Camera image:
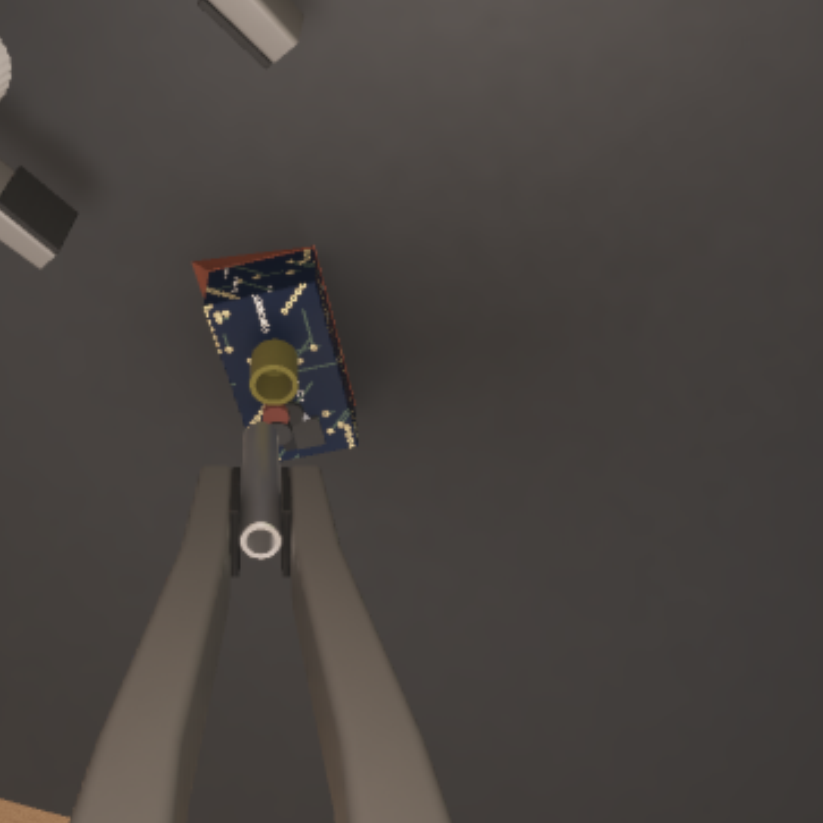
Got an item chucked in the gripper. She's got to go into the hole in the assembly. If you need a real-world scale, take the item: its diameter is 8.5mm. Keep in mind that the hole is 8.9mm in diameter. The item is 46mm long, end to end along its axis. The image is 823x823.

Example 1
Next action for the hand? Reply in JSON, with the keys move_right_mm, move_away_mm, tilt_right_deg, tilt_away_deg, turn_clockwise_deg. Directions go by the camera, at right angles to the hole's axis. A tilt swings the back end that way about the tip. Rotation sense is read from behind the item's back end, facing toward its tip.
{"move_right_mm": 2.7, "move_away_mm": -11.3, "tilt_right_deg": -1, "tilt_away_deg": 11, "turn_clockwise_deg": 0}
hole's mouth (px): (273, 385)
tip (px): (260, 437)
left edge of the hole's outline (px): (255, 384)
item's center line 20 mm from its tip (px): (260, 478)
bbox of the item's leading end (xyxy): [243, 421, 278, 453]
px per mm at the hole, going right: 4.2
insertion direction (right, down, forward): [0.03, -0.56, 0.83]
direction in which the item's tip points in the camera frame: [0.00, -0.39, 0.92]
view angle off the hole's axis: 34 degrees
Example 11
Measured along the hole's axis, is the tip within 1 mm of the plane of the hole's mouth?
no
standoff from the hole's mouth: 5.8 mm
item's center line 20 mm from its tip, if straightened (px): (258, 492)
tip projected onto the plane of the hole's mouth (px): (261, 423)
